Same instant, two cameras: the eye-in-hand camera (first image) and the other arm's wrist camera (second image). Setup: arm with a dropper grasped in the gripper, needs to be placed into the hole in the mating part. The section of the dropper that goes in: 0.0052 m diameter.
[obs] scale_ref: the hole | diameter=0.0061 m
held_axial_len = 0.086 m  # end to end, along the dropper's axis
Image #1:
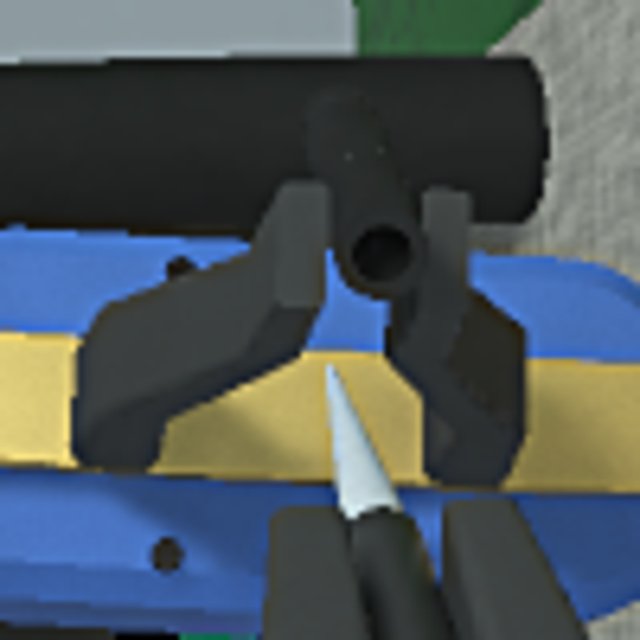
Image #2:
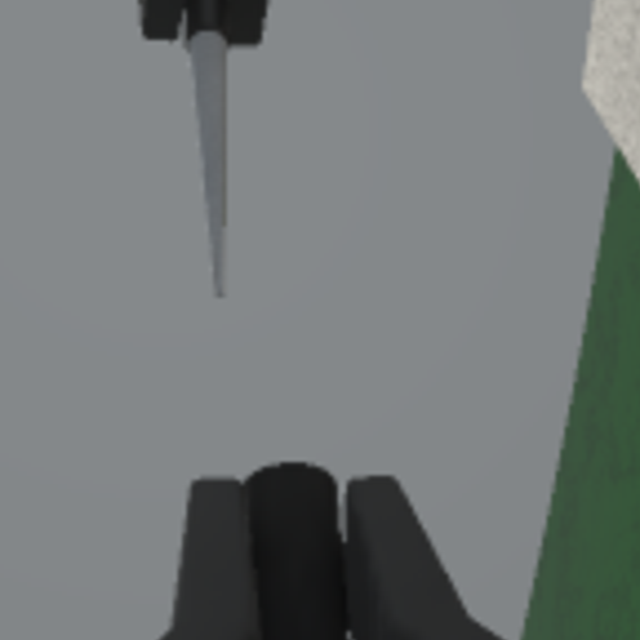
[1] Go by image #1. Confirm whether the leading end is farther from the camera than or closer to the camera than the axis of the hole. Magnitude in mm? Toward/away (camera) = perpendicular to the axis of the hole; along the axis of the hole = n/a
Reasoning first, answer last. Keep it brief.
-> Image #1: leading end at (330, 370), hole at (382, 254)
Image #2: leading end at (219, 295), hole at (288, 489)
Let g be the gap along the axis, d the offset away from image #1's camera, and s the offset to the right in image #1
s ≈ -7.7 mm
In image #1 it looks 8.7 mm out along the axis: 0.32 g + 0.95 d + 0.05 s = 8.7
In image #2 it looks 21.2 mm out along the axis: 0.83 g + 0.5 d - 0.23 s = 21.2
Solving: g = 22.1 mm, d = 2.1 mm
Answer: 2.1 mm farther
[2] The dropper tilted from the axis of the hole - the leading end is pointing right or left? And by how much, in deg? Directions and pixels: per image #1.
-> 1 degree left
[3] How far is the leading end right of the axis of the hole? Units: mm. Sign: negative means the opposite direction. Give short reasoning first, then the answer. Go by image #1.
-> Leading end at (330, 370), hole at (382, 254)
Gap along the axis ≈ 21.9 mm
Pushed straight in, it lands at (314, 294)
Its miss has a component of 76.2 px left
Scale that way ≈ 9.94 px/mm
Offset = 76.2 / 9.94 = 7.7 mm
Answer: -7.7
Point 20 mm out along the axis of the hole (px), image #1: (403, 319)
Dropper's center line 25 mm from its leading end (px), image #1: (354, 452)
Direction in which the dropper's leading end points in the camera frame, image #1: [0.01, -0.09, 1.00]
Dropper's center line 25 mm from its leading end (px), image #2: (212, 149)
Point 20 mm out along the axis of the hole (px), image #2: (278, 336)
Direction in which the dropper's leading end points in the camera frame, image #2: [0.00, 0.61, -0.79]
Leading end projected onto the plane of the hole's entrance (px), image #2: (225, 463)
